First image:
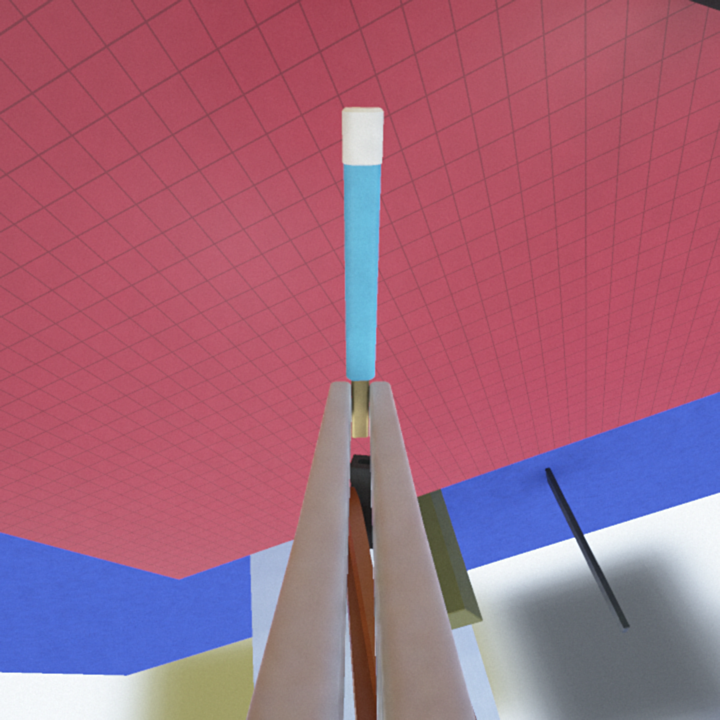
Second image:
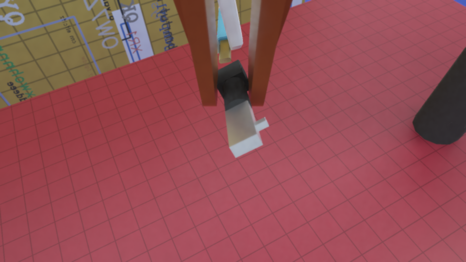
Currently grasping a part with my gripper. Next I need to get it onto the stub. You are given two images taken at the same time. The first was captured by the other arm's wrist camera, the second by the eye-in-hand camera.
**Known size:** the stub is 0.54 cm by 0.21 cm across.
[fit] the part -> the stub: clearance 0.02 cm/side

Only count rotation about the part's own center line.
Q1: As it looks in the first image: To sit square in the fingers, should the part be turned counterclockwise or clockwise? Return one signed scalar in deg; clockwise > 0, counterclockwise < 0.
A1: -27
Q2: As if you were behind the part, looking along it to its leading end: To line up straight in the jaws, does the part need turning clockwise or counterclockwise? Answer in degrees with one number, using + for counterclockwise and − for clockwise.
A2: -27
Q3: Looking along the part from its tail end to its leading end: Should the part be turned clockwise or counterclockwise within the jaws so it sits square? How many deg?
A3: 27° clockwise
